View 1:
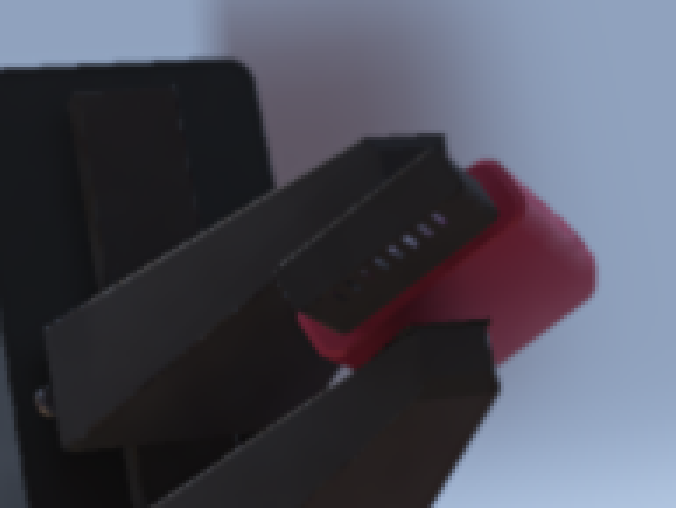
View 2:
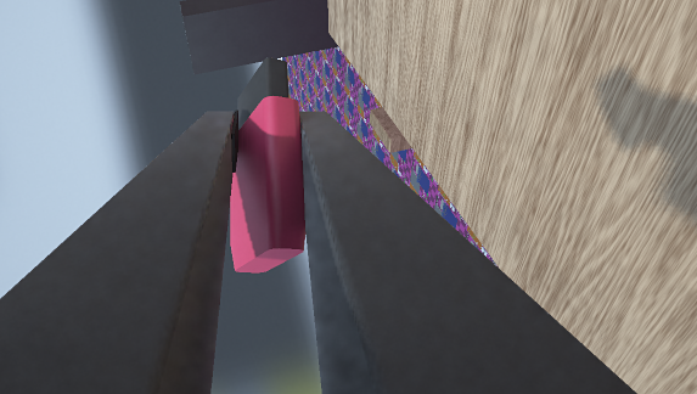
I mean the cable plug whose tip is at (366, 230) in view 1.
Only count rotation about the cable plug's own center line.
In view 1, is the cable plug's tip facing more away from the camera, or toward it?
Toward

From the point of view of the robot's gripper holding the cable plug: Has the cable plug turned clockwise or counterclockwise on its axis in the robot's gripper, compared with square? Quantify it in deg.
22° clockwise

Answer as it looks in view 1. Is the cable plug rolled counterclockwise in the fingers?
Yes
